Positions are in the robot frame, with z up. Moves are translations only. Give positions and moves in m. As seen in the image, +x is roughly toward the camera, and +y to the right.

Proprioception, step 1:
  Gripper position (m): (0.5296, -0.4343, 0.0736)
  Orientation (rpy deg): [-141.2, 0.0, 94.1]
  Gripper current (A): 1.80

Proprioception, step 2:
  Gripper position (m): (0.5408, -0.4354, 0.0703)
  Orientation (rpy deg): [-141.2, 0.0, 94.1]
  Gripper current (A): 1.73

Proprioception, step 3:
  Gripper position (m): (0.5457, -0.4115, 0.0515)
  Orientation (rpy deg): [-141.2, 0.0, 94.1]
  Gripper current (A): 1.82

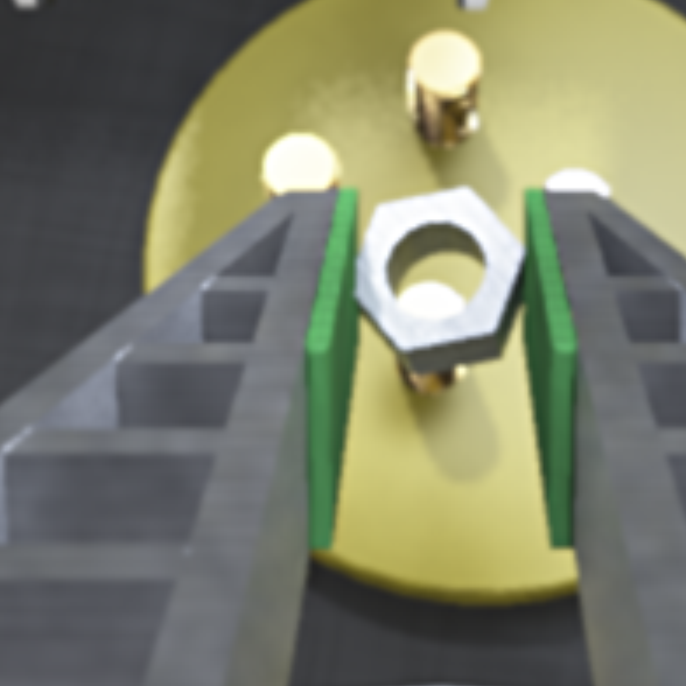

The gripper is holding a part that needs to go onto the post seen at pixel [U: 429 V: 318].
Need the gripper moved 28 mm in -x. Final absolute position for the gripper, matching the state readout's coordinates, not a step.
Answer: (0.5177, -0.4115, 0.0515)
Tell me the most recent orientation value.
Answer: [-141.2, 0.0, 94.1]
